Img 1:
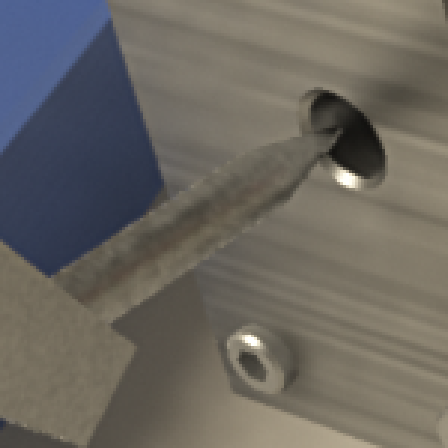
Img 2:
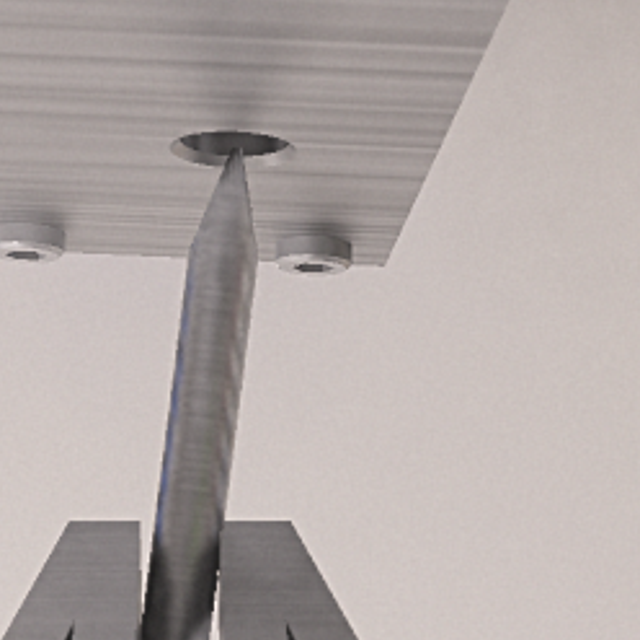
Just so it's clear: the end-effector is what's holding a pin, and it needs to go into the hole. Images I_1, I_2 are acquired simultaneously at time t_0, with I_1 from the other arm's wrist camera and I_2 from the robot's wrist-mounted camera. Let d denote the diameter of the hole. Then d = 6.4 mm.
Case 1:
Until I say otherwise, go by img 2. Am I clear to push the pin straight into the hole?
Not yet. Tilt the pin's tail end 4.9° right and 3.6° toward the camera, pivoting on its tip. Shift the pin 0.9 mm away from the camera. Then slide it straight in.
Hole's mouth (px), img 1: (341, 140)
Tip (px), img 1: (338, 129)
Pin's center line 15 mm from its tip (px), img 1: (149, 254)
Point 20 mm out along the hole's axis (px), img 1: (98, 300)
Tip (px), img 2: (237, 149)
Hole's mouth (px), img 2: (233, 150)
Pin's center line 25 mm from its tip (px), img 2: (182, 578)
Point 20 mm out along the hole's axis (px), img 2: (219, 492)
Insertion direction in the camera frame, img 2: [0.04, -1.00, 0.06]
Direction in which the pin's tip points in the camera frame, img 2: [0.13, -0.99, 0.00]
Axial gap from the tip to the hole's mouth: 0.2 mm
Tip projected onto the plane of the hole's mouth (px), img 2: (237, 145)
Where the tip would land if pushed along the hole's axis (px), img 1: (340, 128)
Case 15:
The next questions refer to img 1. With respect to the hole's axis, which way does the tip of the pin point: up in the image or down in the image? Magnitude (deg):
Up, 0.2°
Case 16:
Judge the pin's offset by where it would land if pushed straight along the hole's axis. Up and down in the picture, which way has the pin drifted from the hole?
Up
